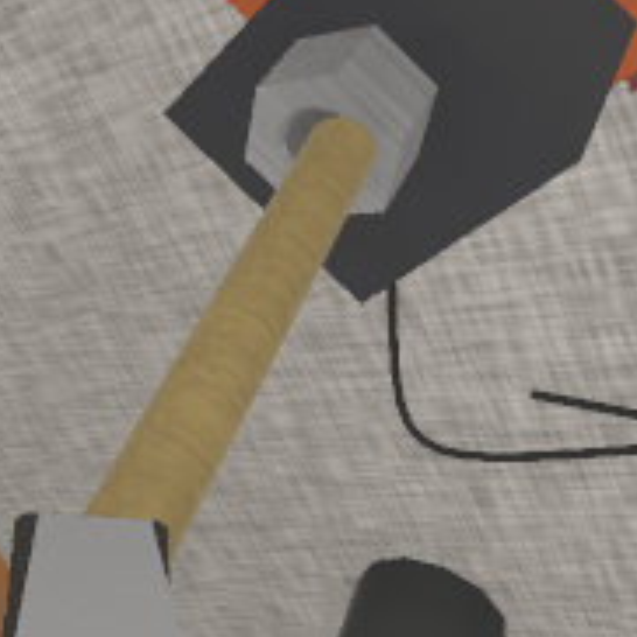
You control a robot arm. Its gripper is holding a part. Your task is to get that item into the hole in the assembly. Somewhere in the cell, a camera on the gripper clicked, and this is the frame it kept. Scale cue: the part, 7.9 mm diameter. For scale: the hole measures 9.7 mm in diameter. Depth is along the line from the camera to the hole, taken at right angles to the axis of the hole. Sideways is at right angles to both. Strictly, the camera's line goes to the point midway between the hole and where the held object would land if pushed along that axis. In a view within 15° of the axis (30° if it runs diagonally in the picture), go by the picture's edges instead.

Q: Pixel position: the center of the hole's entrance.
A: (320, 150)
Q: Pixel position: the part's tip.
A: (342, 147)
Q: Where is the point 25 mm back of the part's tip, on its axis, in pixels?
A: (266, 284)
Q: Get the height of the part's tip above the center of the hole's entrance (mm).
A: 2.8 mm
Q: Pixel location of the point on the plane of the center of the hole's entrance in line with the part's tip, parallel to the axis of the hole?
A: (351, 135)
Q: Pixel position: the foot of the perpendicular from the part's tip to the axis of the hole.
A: (311, 162)
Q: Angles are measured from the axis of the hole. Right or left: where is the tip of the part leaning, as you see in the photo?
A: left
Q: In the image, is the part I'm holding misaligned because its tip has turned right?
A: No
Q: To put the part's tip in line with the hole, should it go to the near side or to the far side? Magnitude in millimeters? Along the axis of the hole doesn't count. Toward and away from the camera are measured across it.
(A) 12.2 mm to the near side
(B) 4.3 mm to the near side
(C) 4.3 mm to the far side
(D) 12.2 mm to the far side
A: C
